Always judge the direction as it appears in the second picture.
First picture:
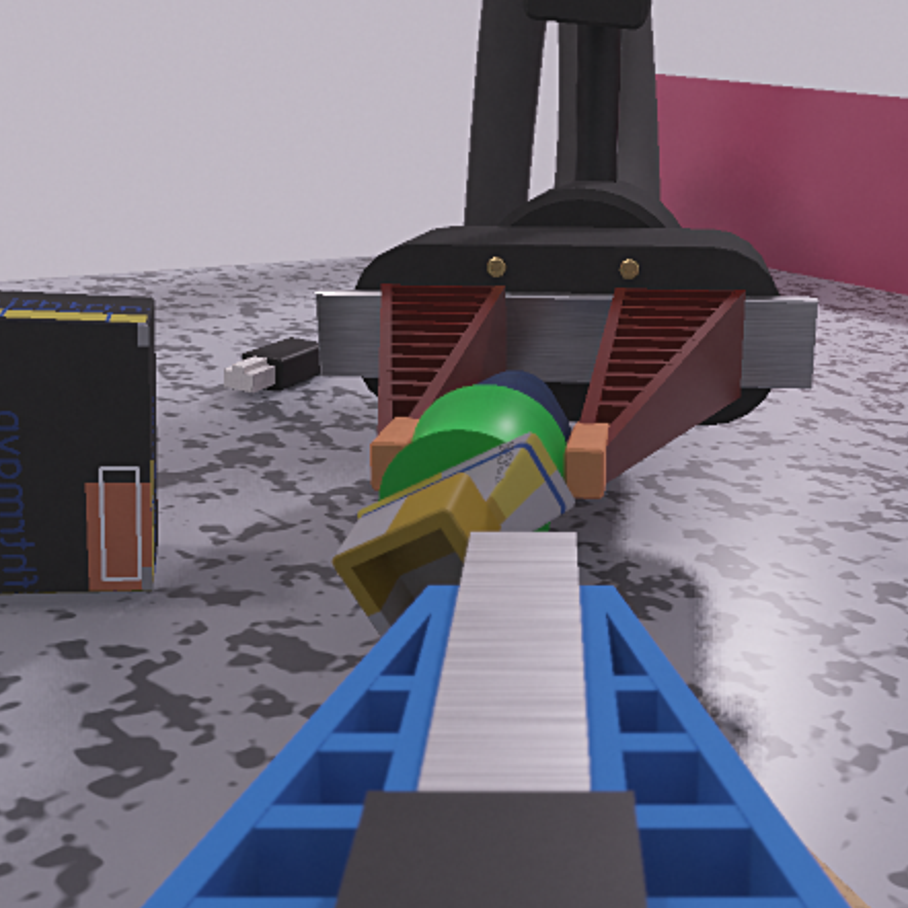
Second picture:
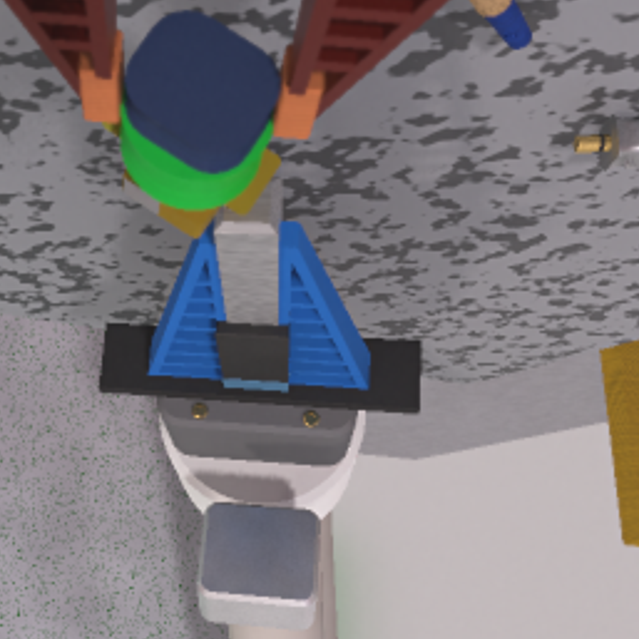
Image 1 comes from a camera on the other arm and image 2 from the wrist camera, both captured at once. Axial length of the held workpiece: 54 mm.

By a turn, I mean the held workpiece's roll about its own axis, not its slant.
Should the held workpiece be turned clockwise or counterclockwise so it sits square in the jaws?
counterclockwise
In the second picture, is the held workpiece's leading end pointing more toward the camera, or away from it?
away
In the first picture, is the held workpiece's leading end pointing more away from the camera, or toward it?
toward
